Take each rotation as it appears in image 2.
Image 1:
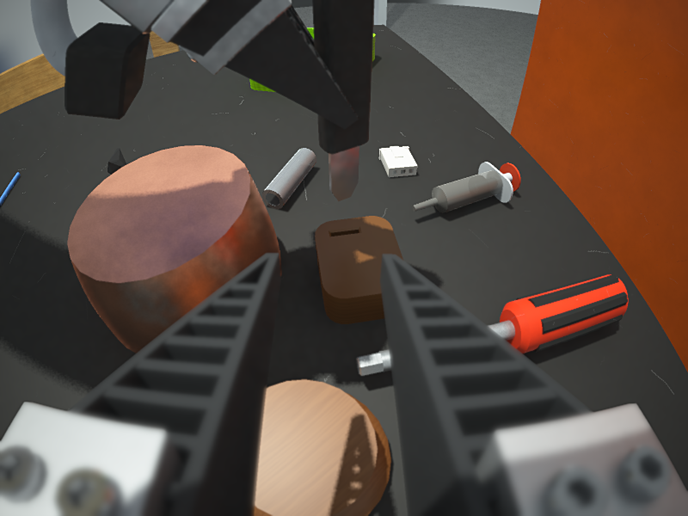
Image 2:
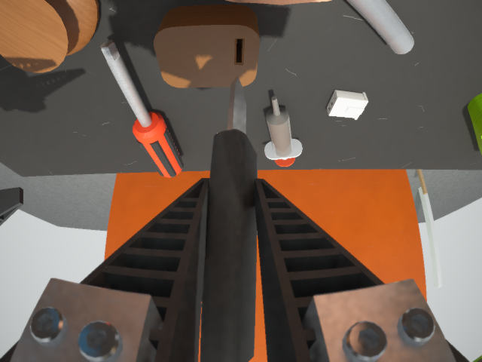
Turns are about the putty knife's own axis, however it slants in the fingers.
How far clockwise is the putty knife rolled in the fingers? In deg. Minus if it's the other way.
-20

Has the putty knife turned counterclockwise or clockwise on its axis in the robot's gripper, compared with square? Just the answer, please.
Counterclockwise
